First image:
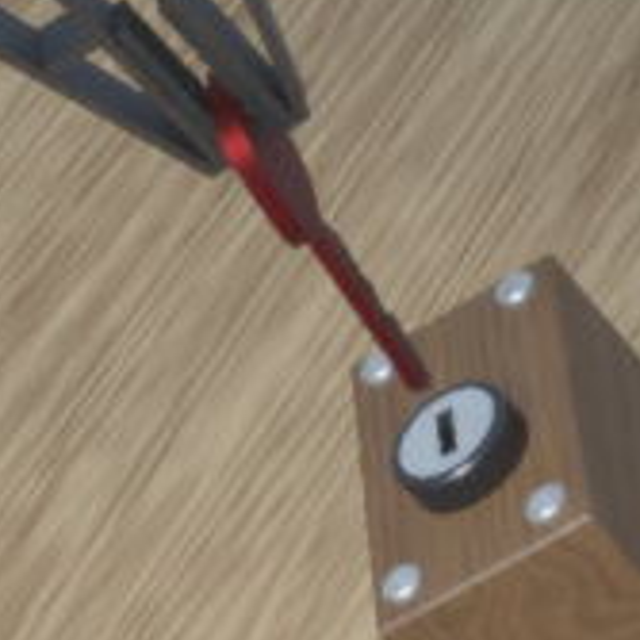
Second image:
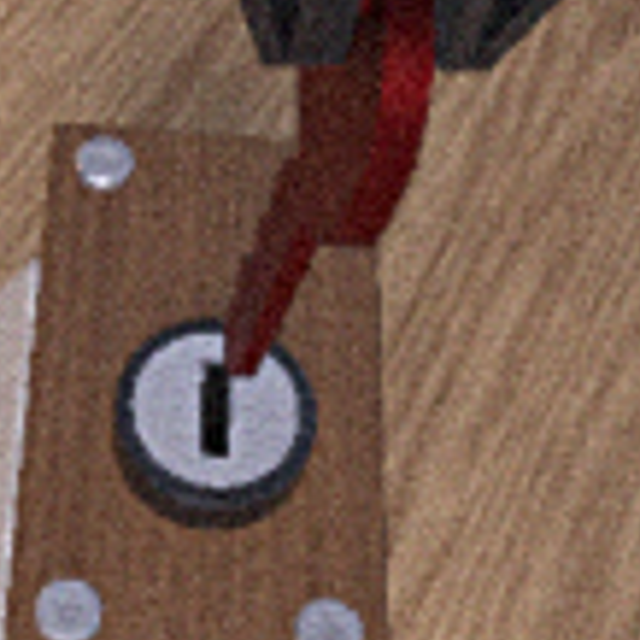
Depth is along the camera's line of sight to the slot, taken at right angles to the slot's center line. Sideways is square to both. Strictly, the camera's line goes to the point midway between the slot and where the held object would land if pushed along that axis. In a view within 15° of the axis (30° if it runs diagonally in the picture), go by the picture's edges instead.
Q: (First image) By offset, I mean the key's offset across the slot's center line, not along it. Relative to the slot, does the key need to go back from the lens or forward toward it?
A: Forward toward the lens, 2 mm.
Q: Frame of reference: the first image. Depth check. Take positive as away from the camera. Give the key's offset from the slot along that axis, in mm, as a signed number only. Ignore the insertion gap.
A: +2
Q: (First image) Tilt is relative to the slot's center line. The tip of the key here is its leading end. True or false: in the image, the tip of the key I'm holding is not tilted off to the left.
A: False
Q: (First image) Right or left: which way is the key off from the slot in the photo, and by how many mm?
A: Right, 2 mm
